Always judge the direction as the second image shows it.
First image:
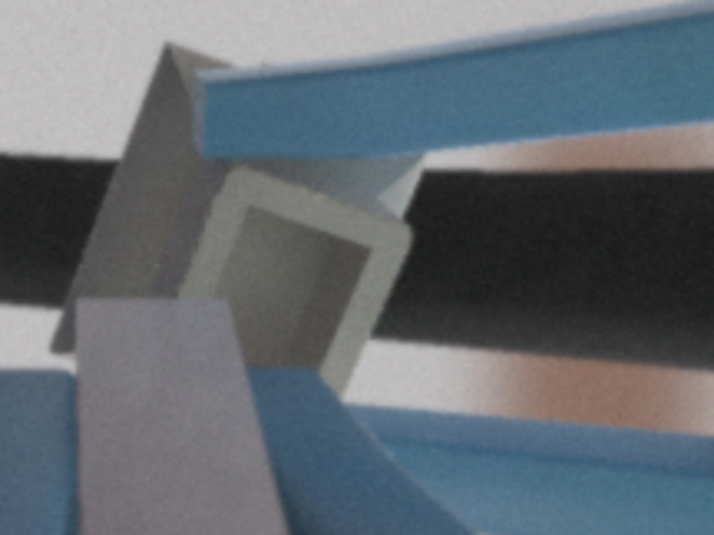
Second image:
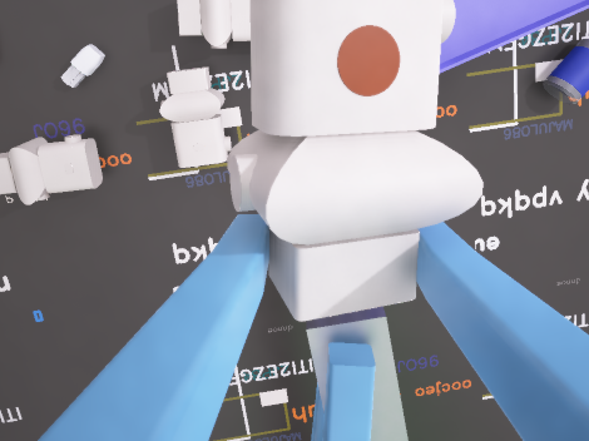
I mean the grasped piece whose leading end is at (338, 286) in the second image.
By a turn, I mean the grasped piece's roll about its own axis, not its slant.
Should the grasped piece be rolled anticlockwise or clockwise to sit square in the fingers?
clockwise

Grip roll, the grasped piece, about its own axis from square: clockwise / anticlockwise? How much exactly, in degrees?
20° anticlockwise
